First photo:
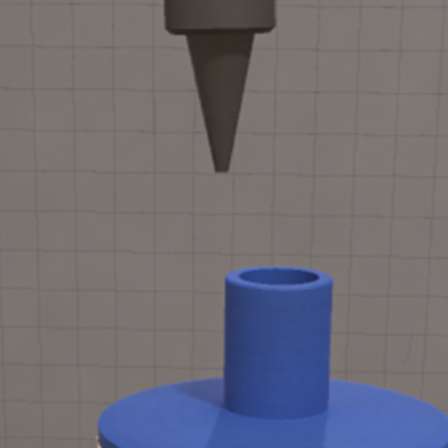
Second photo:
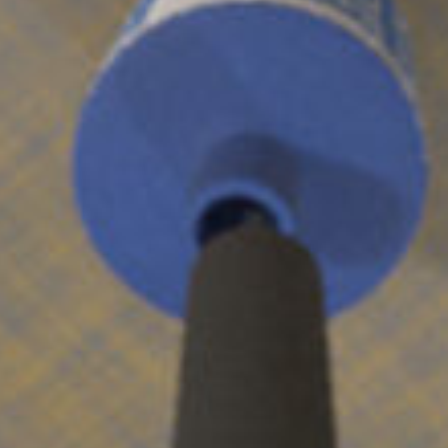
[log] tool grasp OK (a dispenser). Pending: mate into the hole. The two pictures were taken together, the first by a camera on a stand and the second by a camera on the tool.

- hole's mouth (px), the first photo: x=279, y=276
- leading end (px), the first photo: x=221, y=172
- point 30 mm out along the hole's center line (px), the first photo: x=283, y=103
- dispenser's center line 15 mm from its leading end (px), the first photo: x=220, y=81
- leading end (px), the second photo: x=255, y=218
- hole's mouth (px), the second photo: x=237, y=234
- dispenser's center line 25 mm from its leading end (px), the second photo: x=255, y=293
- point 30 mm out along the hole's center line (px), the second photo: x=223, y=314
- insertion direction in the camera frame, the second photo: [0.06, -0.53, 0.85]
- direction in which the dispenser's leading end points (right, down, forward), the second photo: [0.01, -0.55, 0.84]
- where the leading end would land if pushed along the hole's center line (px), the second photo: x=262, y=173
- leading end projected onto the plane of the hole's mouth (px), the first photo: x=220, y=282
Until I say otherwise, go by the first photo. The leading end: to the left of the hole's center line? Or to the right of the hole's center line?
left
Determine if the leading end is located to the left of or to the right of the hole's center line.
left
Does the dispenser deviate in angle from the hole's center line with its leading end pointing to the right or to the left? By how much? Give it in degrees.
1° right
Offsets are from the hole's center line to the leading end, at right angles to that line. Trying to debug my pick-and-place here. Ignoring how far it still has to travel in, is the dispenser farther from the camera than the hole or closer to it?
Closer
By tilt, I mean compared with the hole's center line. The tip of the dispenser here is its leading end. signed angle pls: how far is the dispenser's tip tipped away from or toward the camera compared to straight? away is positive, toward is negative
-3°
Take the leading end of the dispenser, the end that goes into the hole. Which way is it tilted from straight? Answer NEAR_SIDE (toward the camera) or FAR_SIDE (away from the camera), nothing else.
NEAR_SIDE
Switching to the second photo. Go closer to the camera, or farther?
Farther.
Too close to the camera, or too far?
Too close.
